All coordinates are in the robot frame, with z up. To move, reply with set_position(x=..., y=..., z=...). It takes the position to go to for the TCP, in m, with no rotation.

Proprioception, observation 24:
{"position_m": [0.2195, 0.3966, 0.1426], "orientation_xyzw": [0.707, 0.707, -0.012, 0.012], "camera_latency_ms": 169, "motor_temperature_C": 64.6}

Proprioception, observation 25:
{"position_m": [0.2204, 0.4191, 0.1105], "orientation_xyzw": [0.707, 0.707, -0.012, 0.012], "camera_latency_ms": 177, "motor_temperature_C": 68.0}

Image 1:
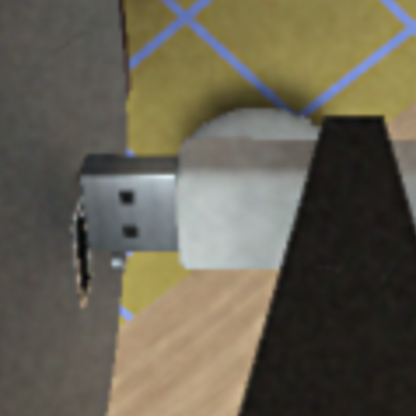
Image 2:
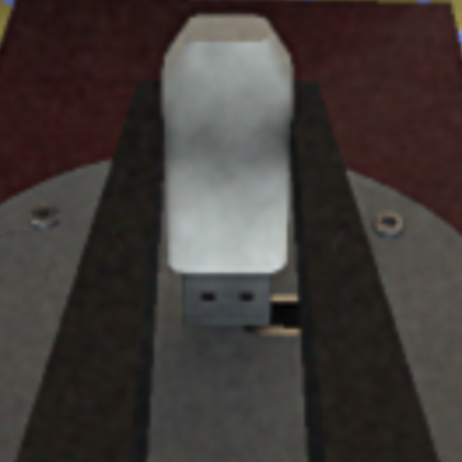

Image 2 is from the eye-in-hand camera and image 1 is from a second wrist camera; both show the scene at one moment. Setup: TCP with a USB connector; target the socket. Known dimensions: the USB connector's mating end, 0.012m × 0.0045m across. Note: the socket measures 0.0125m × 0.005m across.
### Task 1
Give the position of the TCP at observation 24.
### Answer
[0.2195, 0.3966, 0.1426]
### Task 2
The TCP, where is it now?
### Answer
[0.2204, 0.4191, 0.1105]
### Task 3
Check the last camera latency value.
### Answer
177 ms
